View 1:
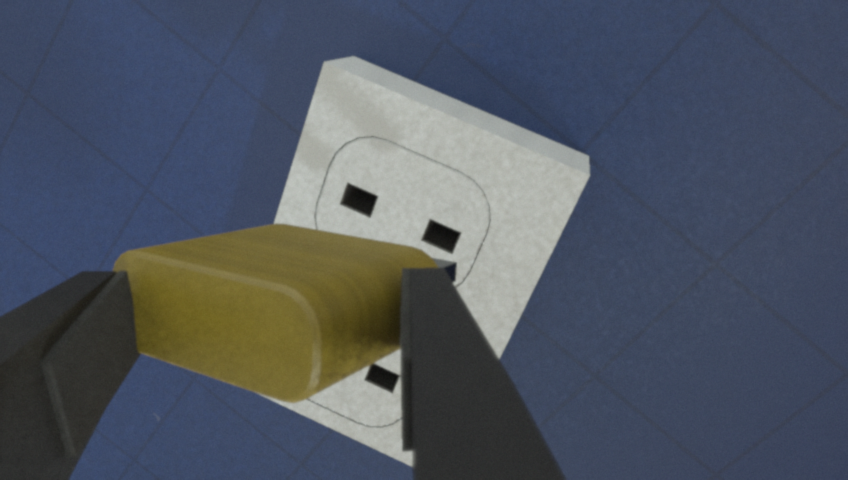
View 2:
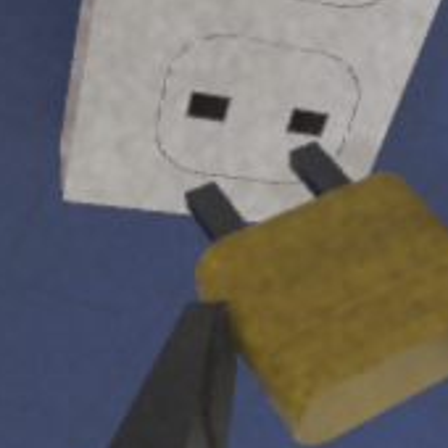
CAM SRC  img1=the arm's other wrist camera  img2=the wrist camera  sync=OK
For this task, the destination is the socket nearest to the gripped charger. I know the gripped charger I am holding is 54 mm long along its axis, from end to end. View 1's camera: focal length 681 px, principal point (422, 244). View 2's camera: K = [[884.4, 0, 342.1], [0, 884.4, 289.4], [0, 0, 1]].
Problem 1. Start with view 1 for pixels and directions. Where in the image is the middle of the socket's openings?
(399, 218)
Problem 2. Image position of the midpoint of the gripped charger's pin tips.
(398, 260)
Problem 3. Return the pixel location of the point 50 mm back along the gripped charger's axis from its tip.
(221, 317)
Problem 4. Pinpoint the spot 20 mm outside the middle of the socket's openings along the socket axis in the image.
(377, 243)
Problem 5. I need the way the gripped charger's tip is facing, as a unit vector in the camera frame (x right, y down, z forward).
[0.50, -0.15, 0.85]
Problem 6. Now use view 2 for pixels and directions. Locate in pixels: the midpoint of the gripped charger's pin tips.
(251, 171)
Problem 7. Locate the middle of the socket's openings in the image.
(259, 115)
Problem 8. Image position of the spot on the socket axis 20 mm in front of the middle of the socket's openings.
(277, 169)
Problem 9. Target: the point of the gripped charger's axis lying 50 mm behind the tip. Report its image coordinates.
(398, 355)
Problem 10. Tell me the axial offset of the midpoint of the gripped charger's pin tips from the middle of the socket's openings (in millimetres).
22 mm
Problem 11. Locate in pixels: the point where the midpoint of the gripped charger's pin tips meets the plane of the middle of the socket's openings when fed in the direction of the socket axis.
(232, 109)
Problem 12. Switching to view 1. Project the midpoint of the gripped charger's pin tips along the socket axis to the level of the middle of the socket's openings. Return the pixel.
(421, 229)
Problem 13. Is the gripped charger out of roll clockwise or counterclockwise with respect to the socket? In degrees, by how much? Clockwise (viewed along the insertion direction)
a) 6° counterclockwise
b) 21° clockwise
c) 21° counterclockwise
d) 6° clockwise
c
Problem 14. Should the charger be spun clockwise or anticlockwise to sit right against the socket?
clockwise
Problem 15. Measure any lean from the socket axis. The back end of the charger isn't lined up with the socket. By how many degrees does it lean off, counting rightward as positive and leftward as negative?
-18°
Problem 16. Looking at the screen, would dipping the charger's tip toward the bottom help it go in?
No
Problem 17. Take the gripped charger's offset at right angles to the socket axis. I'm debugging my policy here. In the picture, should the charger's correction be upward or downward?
Upward
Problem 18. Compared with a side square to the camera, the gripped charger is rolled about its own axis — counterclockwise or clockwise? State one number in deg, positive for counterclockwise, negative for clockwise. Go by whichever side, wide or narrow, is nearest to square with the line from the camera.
-24
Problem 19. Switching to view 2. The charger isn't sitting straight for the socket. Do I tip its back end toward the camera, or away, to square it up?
Toward
